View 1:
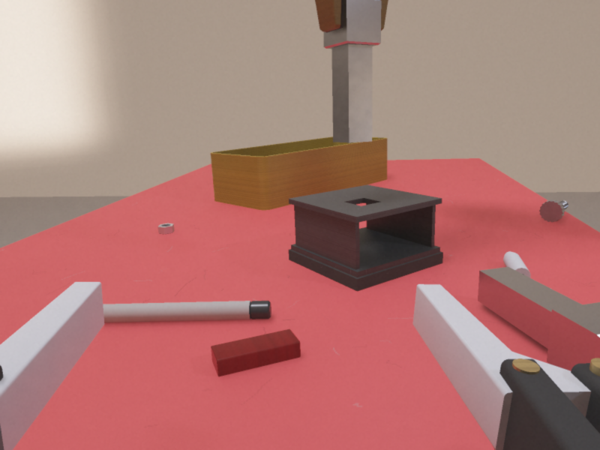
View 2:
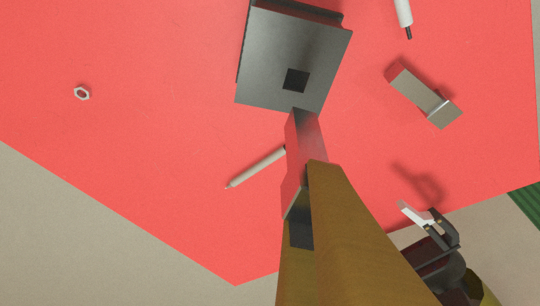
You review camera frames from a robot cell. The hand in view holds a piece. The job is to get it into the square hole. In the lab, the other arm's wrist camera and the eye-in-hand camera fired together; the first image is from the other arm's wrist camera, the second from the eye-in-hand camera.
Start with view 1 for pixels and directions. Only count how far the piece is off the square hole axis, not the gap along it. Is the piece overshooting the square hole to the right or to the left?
left
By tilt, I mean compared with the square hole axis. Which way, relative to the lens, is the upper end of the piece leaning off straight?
Away from the lens
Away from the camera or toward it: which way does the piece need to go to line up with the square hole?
away
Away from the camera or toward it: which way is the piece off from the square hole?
toward
